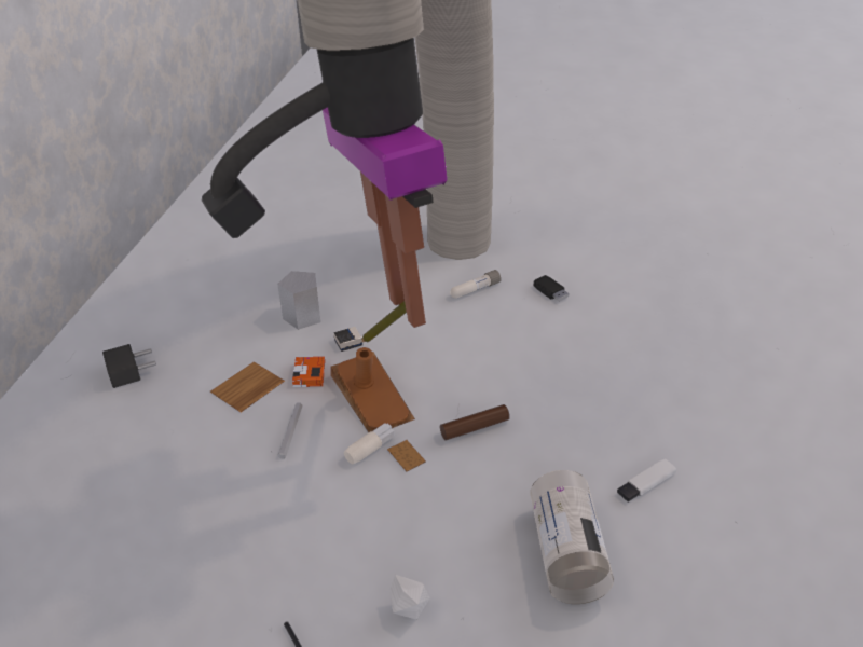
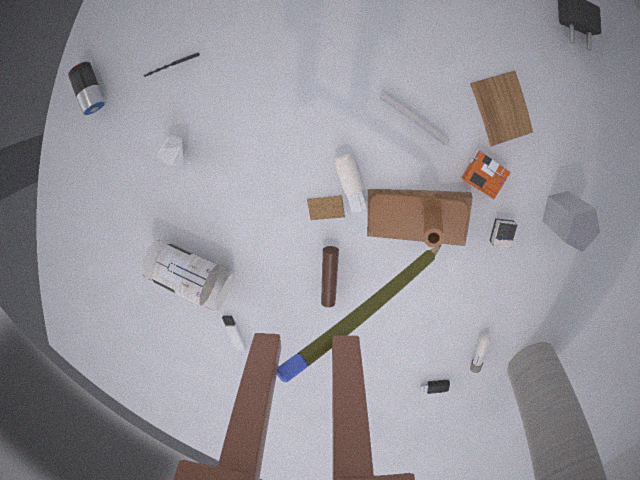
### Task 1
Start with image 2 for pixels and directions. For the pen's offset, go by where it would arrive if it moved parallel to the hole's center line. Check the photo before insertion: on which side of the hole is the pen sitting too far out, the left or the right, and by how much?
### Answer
The right, 4.5 mm
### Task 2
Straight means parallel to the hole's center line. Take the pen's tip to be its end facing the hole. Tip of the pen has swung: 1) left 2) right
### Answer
2
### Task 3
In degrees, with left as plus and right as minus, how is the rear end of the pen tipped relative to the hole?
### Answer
+31°
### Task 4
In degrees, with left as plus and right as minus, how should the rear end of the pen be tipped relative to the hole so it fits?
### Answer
-31°
